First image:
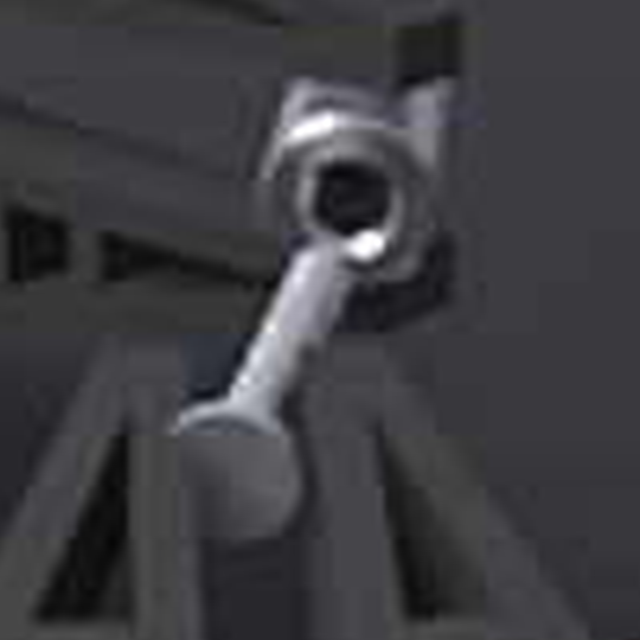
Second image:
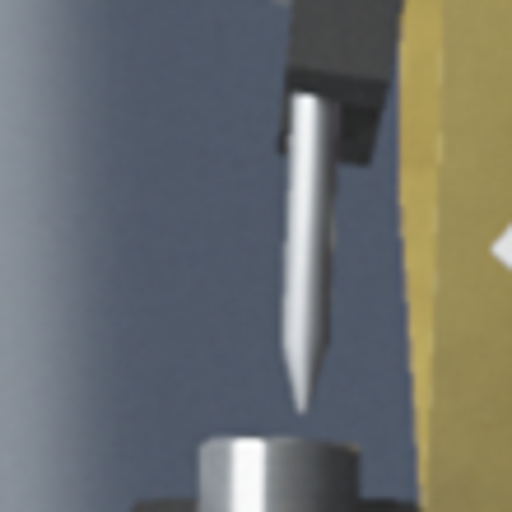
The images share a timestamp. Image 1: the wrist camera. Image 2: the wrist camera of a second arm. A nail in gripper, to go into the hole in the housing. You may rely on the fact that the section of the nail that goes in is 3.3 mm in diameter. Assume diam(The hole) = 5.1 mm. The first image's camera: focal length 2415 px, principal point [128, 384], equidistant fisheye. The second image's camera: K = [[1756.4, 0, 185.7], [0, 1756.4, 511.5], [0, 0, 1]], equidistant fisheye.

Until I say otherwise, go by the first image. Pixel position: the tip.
[338, 241]
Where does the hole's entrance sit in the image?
[349, 206]
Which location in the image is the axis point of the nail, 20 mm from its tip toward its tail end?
[271, 384]
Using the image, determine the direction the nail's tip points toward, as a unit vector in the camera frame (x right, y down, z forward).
[0.25, -0.43, 0.87]
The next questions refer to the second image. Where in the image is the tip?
[303, 412]
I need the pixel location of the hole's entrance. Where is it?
[281, 445]
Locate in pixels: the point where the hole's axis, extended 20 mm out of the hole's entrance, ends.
[287, 170]
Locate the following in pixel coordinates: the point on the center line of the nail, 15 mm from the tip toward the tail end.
[312, 201]
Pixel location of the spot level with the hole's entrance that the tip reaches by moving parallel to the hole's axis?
[302, 444]
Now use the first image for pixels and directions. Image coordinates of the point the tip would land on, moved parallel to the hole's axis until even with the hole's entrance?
[341, 228]
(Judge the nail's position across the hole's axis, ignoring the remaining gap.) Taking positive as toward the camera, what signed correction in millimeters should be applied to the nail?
+1.5 mm
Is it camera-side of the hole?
No.
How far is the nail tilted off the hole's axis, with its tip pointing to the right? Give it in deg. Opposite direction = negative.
6
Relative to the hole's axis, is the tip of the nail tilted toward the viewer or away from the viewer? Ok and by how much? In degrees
2 deg toward
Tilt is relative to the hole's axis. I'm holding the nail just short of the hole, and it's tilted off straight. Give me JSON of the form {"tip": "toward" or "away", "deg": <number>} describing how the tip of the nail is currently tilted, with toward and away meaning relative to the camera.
{"tip": "toward", "deg": 2}
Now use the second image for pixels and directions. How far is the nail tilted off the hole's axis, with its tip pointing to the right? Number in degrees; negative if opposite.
-1
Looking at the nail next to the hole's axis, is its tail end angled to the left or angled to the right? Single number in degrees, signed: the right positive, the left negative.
1
